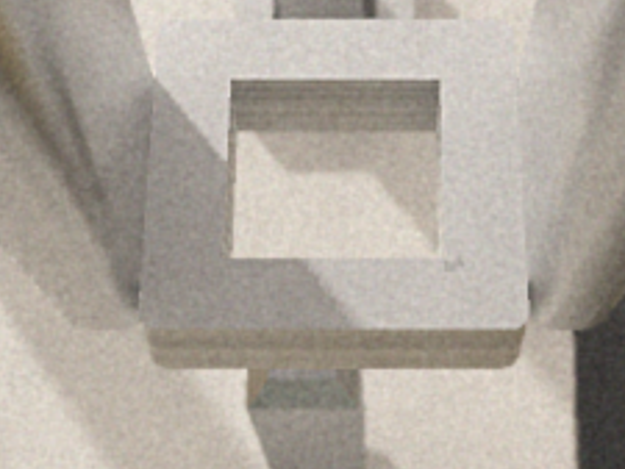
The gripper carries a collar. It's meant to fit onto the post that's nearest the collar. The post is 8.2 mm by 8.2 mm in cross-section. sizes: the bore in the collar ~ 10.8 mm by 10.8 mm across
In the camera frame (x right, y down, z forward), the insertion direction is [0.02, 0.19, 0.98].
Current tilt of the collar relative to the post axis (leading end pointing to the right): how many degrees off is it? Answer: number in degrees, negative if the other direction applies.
-2.6

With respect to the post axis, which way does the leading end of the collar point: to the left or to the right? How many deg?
Left, 2.6 deg

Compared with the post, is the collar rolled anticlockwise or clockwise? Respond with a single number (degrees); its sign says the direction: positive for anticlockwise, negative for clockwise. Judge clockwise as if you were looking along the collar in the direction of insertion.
0.0

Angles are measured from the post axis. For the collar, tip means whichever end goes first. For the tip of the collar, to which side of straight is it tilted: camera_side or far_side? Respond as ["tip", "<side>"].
["tip", "camera_side"]

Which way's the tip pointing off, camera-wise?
Toward the camera.

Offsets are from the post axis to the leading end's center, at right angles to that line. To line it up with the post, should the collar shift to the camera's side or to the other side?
the other side

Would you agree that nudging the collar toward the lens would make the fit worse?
Yes

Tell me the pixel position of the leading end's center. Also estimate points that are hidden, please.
(336,215)

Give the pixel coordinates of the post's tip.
(301,347)

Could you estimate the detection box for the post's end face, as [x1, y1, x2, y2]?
[268, 315, 334, 379]

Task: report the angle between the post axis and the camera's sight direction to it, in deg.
17.7 deg

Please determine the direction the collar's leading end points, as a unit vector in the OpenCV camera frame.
[0.00, 0.38, 0.93]

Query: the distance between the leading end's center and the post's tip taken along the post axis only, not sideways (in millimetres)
24.9 mm

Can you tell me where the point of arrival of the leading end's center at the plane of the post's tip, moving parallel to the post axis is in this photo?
(347,354)

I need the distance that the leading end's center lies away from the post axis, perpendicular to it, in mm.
3.3 mm
